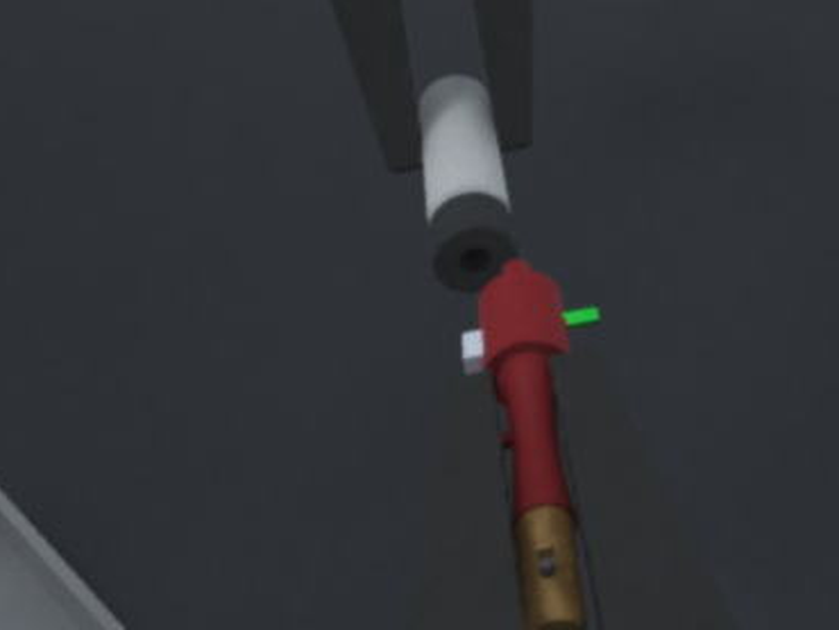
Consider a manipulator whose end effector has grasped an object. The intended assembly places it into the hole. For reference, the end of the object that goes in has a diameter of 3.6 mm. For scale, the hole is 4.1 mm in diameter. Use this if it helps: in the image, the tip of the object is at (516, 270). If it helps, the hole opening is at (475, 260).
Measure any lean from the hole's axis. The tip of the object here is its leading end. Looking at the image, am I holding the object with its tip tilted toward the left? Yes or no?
No
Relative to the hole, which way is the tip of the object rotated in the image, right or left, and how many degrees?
Right, 2.7 degrees
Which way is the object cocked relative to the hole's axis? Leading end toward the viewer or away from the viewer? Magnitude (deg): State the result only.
0.0°
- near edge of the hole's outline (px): (473, 248)
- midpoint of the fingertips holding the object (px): (521, 377)
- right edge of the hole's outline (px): (490, 257)
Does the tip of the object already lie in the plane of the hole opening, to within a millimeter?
no
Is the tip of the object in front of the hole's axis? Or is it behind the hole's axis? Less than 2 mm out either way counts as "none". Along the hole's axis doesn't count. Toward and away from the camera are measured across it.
none
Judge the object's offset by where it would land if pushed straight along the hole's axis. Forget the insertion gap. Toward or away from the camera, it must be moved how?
Away from the camera
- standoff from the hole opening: 4.1 mm
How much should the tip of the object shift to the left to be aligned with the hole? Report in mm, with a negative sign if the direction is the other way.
5.1
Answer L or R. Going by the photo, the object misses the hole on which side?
R
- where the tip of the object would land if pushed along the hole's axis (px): (512, 247)
